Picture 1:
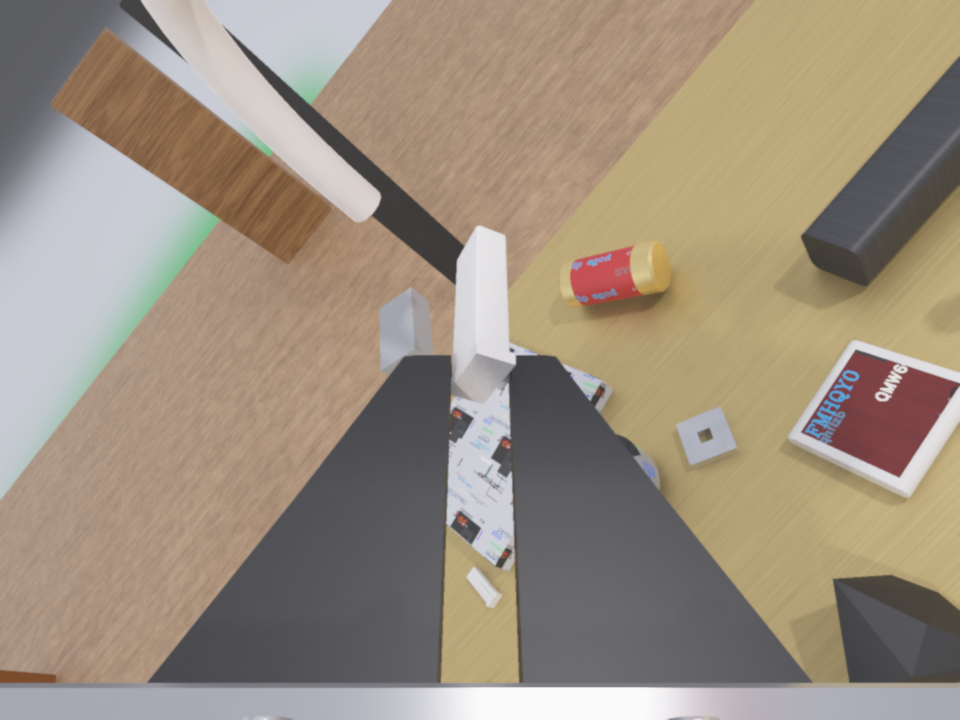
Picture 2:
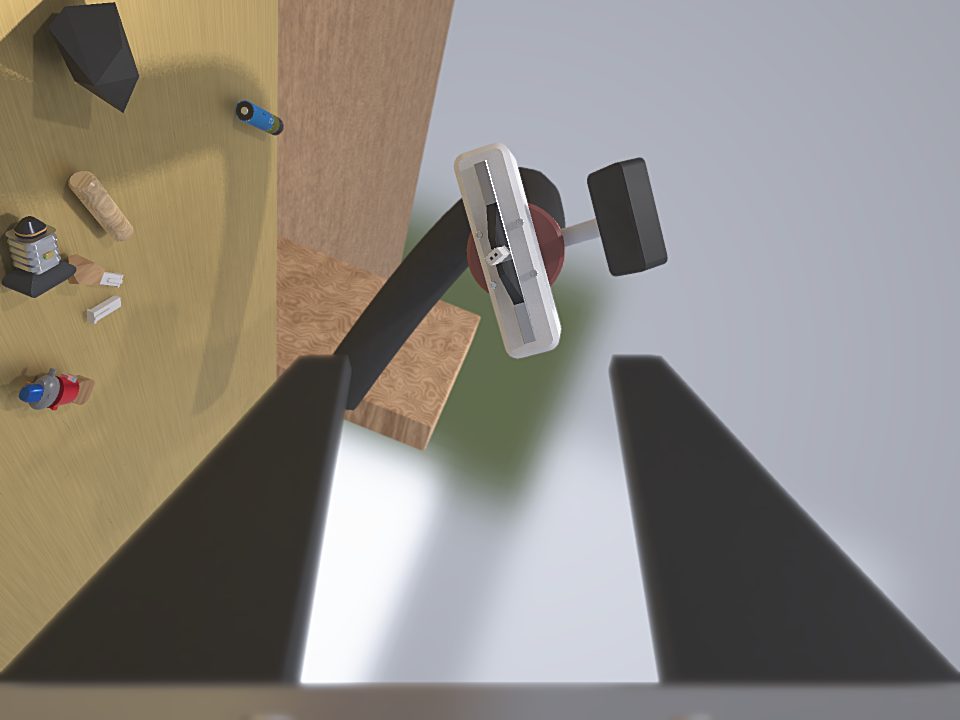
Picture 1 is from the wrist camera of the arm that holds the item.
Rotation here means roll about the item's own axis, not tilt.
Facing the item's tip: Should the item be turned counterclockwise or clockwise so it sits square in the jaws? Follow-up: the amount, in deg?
clockwise, 25°

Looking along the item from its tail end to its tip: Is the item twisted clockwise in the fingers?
yes

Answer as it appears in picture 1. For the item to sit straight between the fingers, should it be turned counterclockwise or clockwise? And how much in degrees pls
counterclockwise, 25°

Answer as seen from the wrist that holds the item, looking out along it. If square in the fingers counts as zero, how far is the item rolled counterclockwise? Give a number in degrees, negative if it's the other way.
-25
